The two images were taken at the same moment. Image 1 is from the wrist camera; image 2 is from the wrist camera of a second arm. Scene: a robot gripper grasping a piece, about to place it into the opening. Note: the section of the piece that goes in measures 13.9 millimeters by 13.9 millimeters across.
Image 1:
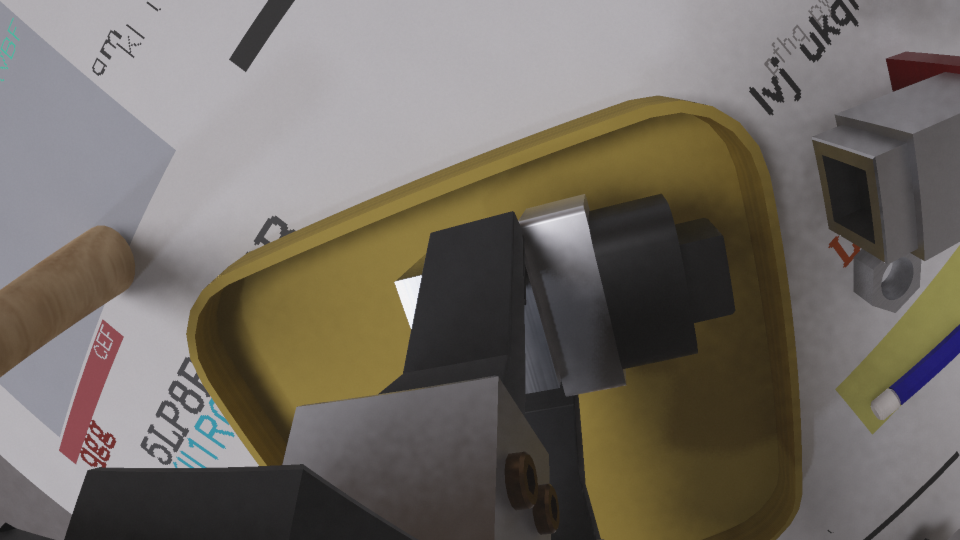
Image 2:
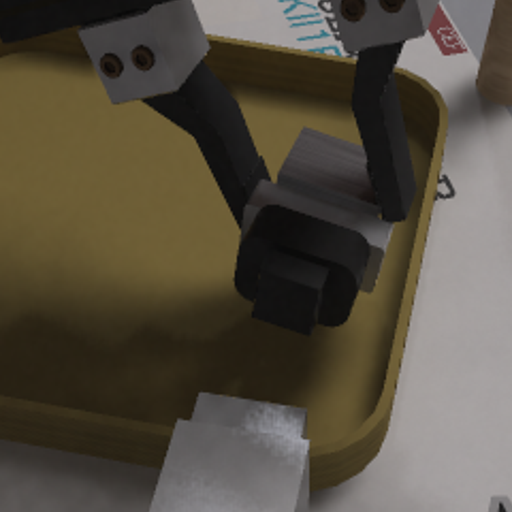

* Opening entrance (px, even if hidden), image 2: [255, 429]
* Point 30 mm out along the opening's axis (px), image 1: [719, 254]
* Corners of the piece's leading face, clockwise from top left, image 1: [708, 219], [723, 236], [735, 310], [720, 285]

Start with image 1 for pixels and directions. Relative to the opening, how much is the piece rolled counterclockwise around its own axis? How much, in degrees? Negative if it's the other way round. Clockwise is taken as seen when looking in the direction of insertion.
8

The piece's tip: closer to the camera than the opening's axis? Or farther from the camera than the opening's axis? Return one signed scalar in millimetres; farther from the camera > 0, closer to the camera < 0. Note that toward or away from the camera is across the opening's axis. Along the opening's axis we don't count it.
-3

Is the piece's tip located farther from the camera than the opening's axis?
No
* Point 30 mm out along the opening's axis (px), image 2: [283, 319]

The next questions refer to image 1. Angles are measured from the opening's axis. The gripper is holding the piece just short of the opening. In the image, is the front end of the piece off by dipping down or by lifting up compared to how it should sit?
down

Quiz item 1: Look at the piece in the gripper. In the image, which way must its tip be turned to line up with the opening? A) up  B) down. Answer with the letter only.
A
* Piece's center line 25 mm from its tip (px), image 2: [314, 240]
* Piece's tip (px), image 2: [285, 304]
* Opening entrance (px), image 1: [848, 198]

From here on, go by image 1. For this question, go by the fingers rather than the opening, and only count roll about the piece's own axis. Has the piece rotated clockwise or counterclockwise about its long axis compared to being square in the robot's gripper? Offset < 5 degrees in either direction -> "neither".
Counterclockwise
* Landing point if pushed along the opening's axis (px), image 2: [255, 419]
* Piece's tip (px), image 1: [721, 262]
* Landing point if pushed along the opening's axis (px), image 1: [859, 202]
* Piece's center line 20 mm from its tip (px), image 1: [613, 287]

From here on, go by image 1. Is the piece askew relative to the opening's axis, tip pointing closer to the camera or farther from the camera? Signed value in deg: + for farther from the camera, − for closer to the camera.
-7

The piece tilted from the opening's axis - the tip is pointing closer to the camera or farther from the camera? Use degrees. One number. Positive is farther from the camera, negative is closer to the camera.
-7

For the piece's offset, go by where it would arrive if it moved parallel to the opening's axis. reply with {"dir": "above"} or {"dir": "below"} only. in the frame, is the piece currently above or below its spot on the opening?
{"dir": "below"}

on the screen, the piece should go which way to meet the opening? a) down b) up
b

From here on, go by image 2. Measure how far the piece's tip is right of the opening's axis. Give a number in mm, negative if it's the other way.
-1
